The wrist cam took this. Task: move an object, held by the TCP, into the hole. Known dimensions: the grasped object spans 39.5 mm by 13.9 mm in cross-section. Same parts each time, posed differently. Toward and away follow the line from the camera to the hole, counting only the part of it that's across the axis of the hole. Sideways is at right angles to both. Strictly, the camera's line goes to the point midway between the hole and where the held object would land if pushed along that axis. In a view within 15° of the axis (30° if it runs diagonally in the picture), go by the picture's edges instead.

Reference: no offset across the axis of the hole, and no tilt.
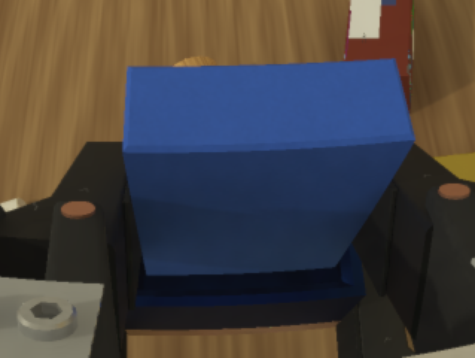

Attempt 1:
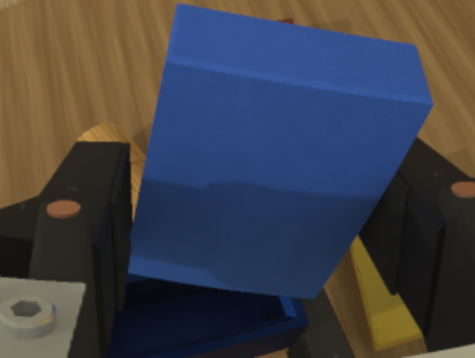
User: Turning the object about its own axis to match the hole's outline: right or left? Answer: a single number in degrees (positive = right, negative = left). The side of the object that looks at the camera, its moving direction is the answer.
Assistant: 21
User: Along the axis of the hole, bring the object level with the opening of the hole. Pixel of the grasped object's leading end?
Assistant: (211, 299)

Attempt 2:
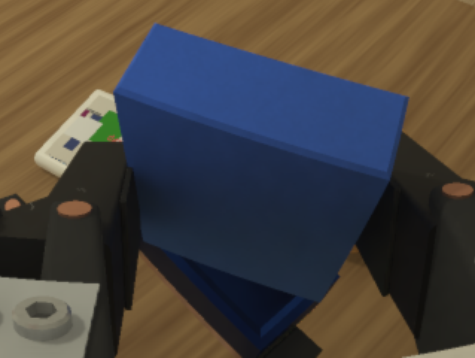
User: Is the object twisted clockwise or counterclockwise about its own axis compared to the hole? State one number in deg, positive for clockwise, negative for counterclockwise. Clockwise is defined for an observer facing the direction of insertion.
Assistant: -26
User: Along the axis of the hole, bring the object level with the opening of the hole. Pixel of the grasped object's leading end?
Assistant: (235, 273)

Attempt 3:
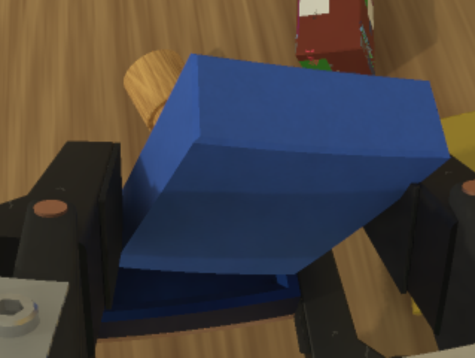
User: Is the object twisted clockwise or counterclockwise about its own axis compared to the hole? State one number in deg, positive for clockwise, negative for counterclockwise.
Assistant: 6
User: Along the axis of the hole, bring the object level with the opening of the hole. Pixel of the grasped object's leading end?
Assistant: (206, 251)

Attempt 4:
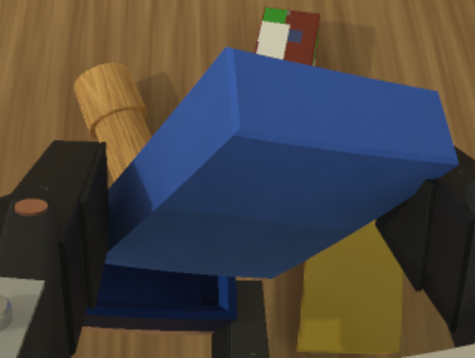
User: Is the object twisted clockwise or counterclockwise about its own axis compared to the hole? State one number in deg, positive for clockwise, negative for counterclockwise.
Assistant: 0
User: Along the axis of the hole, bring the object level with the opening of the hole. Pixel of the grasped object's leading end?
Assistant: (163, 275)

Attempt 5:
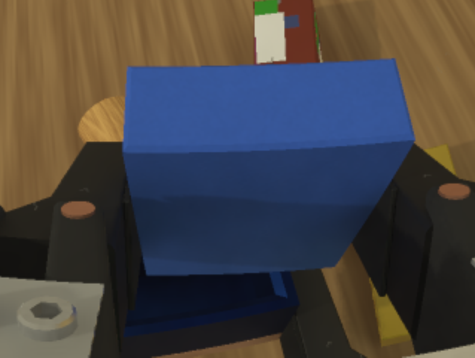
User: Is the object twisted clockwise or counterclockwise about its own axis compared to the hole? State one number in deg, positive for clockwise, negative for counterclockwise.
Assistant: 10
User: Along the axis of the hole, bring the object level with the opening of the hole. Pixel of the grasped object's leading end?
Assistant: (235, 262)

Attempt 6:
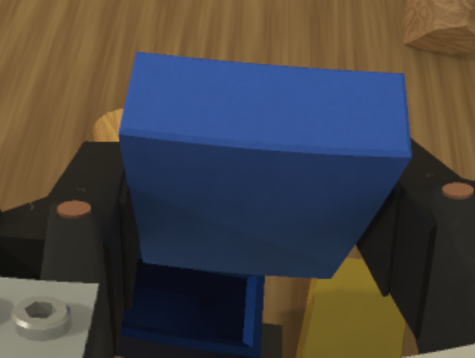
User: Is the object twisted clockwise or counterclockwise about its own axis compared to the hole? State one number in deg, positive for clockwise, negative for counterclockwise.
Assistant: 1
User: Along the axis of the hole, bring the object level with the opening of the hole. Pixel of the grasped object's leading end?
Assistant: (192, 289)
